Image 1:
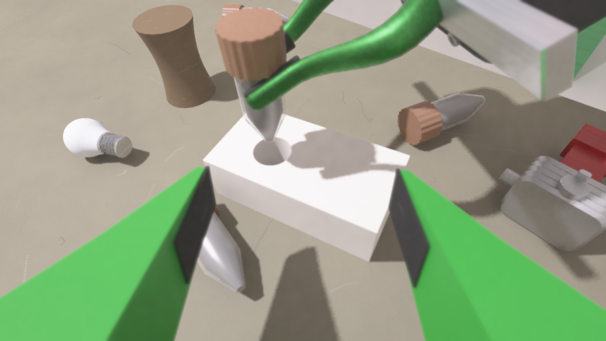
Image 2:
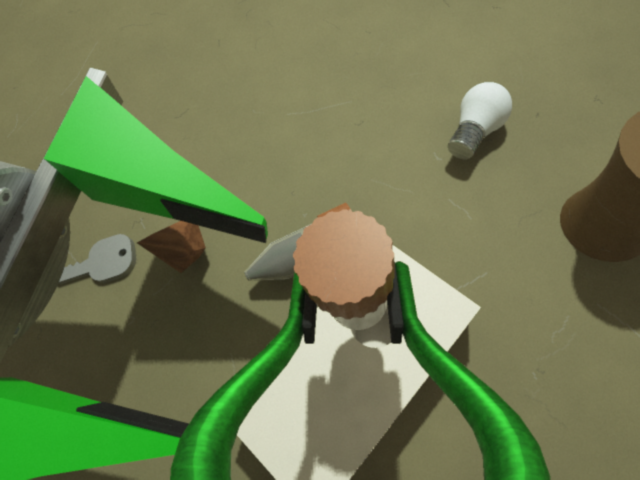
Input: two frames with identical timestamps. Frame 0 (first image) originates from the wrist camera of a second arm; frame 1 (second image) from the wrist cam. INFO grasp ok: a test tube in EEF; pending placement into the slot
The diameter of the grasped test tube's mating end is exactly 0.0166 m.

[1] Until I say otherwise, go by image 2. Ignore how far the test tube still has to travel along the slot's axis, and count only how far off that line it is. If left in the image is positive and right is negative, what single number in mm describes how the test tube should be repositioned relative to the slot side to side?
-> -3.6 mm
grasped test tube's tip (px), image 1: (269, 139)
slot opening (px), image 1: (272, 150)
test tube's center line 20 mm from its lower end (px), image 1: (263, 102)
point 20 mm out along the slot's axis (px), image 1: (266, 117)
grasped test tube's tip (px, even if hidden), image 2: (361, 312)
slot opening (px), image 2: (375, 321)
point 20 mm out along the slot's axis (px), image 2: (371, 306)
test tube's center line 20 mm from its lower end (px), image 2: (355, 295)
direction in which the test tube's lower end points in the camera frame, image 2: [0.16, 0.40, 0.90]
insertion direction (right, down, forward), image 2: [0.16, 0.40, 0.90]
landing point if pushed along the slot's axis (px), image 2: (364, 320)
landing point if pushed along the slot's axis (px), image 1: (273, 156)
